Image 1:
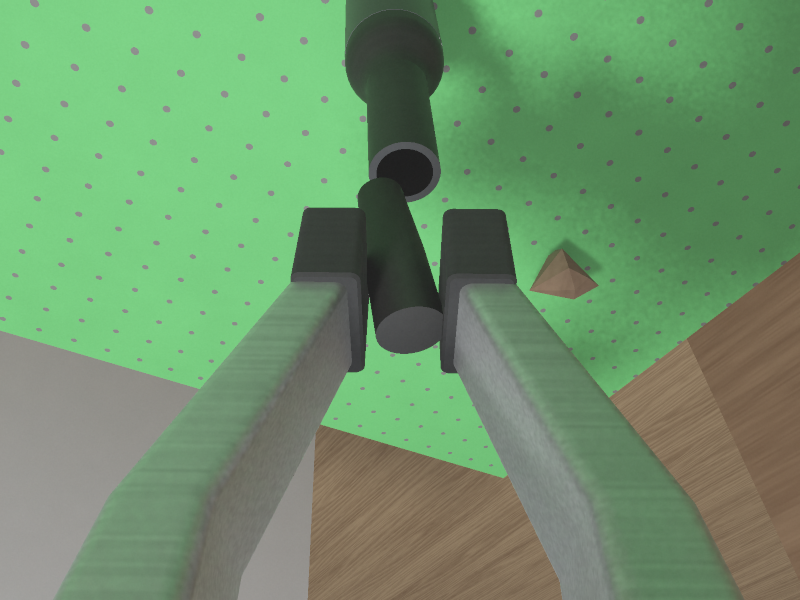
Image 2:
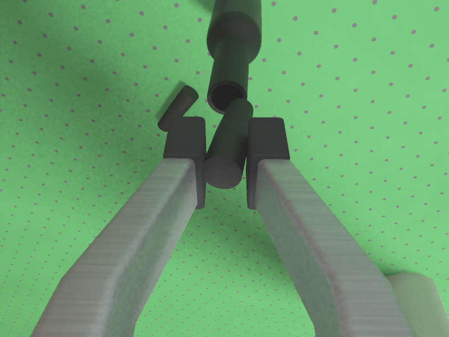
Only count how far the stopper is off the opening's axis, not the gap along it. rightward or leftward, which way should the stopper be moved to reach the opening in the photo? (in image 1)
rightward
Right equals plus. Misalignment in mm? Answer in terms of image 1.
-5 mm
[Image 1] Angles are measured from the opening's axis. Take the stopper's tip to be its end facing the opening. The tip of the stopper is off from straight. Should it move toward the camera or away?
away
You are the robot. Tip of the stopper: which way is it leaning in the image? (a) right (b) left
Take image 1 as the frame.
b
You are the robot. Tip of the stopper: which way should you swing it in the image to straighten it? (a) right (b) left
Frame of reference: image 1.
a
